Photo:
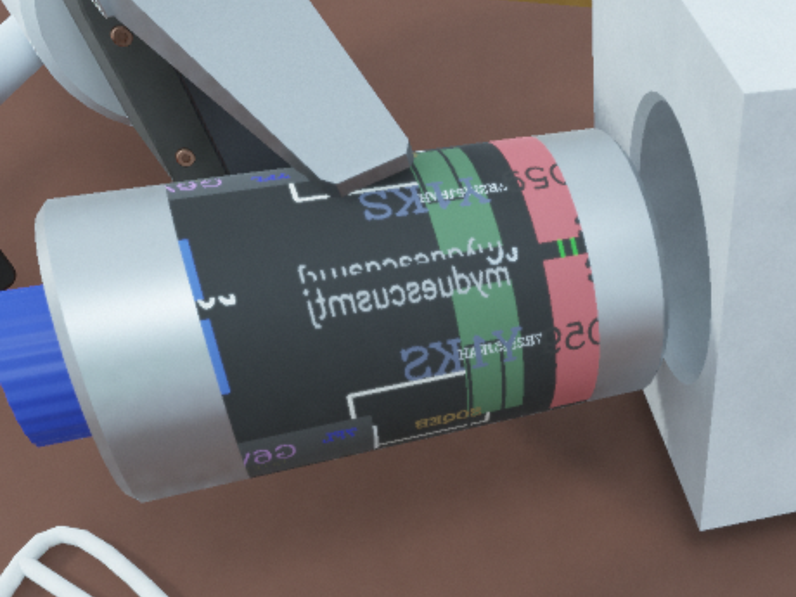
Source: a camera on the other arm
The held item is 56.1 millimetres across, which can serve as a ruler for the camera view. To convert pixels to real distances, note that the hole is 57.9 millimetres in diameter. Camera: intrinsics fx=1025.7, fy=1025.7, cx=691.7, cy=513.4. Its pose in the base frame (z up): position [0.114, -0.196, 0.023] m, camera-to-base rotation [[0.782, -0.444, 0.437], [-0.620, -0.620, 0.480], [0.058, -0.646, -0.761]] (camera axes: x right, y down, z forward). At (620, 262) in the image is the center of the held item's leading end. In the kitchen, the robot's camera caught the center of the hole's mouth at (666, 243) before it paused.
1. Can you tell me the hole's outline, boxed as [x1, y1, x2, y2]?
[631, 102, 707, 375]
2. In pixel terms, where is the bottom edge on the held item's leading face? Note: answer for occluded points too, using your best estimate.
(641, 379)
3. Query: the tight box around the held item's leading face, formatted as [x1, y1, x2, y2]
[579, 138, 668, 379]
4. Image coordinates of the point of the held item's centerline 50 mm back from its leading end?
(391, 303)
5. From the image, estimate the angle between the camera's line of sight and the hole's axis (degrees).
75.3 degrees
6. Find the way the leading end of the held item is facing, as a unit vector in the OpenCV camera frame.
[0.91, -0.25, 0.34]
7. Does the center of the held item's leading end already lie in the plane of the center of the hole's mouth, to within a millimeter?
No
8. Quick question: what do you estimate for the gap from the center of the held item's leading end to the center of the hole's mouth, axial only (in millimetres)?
10.0 mm
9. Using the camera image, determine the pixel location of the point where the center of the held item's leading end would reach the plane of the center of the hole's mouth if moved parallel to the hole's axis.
(664, 256)
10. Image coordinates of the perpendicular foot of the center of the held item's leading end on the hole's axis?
(622, 249)
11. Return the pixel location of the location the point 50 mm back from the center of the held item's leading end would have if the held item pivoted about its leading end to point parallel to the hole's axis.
(387, 294)
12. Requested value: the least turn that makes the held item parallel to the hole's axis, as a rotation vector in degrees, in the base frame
[-1, -2, -7]
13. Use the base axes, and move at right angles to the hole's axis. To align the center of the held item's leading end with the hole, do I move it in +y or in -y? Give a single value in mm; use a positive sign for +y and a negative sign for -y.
-0.9
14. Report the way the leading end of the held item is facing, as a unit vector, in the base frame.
[0.97, -0.24, -0.04]
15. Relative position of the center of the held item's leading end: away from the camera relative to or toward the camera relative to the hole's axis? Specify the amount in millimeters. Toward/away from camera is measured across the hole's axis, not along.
Away, 3.2 mm
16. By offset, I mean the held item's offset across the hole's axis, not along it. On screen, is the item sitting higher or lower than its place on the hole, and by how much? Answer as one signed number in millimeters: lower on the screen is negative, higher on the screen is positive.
-2.7 mm
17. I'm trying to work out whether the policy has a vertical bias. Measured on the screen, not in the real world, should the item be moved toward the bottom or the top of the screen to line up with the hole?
Top
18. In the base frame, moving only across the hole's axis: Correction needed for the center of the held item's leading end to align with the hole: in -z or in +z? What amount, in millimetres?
+z, 4.1 mm
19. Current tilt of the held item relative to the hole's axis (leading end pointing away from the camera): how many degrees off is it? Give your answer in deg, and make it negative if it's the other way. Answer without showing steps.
7.2
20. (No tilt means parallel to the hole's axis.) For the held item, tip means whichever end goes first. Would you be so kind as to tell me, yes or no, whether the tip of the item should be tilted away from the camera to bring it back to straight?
No
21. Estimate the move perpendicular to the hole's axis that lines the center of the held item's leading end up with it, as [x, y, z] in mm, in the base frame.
[-0.4, -0.9, 4.1]
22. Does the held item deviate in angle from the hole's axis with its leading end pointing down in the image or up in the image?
Up
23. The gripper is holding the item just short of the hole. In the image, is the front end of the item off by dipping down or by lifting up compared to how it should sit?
up
